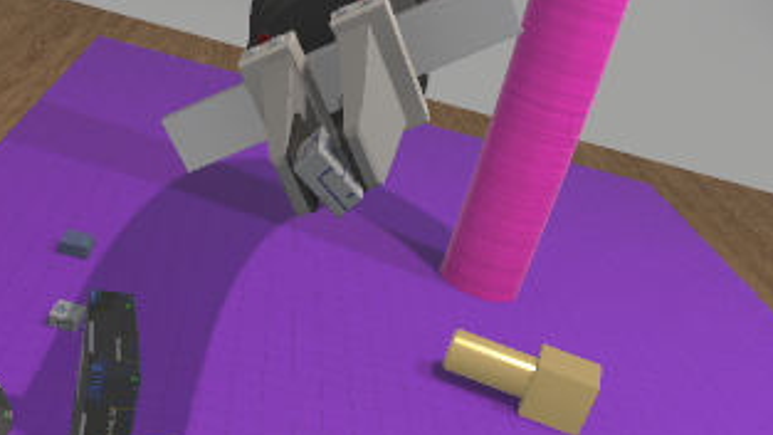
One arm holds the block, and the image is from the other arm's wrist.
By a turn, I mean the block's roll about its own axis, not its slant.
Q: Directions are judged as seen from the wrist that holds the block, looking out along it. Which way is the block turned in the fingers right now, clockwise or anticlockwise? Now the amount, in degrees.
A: clockwise, 18 deg

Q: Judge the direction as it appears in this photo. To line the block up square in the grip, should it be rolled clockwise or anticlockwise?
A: clockwise

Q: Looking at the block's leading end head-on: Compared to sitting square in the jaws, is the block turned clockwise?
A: no
